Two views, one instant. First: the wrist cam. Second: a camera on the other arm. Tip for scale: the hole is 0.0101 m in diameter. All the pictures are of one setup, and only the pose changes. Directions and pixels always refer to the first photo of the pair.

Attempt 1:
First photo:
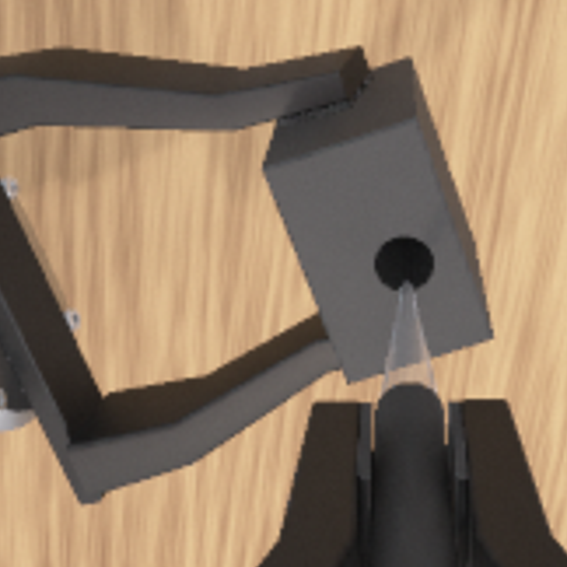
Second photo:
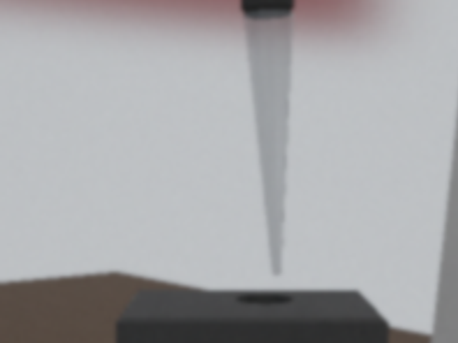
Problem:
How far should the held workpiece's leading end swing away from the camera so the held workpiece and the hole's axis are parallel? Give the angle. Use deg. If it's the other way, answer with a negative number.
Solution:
-2
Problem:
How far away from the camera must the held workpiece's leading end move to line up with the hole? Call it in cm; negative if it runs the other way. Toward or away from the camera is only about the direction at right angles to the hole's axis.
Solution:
-0.22
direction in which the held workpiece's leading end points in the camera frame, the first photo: [-0.01, -0.28, 0.96]

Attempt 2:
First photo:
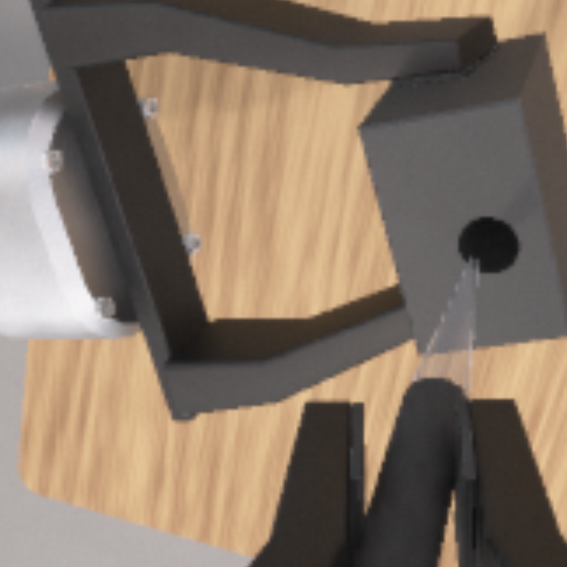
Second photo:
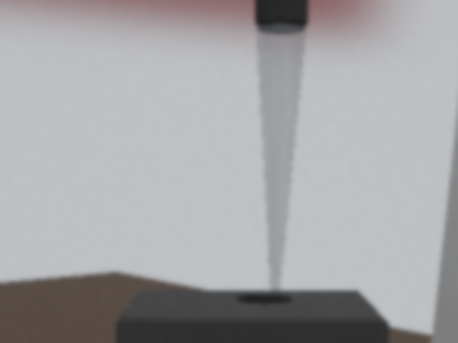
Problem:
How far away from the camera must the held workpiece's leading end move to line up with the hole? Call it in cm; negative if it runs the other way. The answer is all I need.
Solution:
-0.29
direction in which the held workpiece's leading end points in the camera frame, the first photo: [0.16, -0.35, 0.92]
